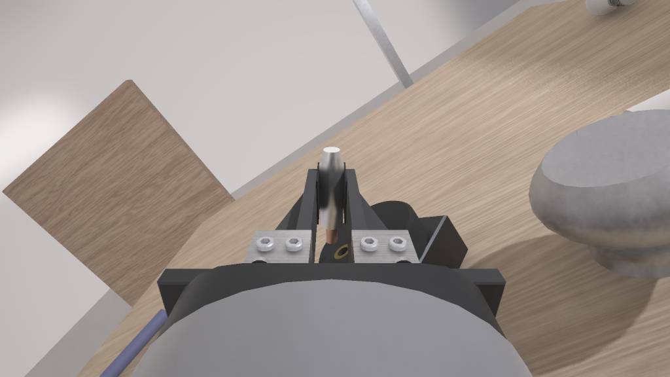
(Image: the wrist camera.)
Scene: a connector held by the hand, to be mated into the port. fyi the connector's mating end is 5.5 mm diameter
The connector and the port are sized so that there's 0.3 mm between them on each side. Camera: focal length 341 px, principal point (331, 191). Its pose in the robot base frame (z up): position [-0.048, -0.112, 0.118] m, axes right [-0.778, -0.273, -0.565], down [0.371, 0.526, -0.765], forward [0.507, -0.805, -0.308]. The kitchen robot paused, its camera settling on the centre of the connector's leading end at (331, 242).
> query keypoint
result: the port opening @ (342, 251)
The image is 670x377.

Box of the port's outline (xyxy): [337, 247, 347, 255]
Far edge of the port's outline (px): (341, 249)
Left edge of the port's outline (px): (337, 255)
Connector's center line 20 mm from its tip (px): (331, 207)
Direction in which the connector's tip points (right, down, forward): [0.00, 0.89, 0.45]
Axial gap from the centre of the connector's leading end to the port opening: 6.1 mm
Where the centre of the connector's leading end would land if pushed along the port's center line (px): (338, 250)
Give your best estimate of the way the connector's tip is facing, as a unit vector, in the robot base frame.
[0.56, 0.11, -0.82]
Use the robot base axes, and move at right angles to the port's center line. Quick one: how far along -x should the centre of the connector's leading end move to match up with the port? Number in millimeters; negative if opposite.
3.3
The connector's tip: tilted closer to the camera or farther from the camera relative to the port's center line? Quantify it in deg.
17.3° farther
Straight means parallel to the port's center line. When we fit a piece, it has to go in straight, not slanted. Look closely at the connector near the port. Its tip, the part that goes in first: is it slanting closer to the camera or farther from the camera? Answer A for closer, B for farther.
B
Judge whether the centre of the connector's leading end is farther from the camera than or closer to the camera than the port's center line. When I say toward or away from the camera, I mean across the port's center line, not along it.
Farther
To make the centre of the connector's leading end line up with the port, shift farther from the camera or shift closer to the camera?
Closer
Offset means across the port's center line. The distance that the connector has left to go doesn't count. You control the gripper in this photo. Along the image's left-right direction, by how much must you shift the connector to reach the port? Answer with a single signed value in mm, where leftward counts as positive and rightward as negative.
-1.5 mm
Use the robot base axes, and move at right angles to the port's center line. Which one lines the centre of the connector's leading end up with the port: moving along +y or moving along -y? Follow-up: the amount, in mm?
1.9 mm +y
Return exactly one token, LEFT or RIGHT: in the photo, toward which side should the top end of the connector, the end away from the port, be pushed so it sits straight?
LEFT
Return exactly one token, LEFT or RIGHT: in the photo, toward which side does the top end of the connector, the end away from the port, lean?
RIGHT
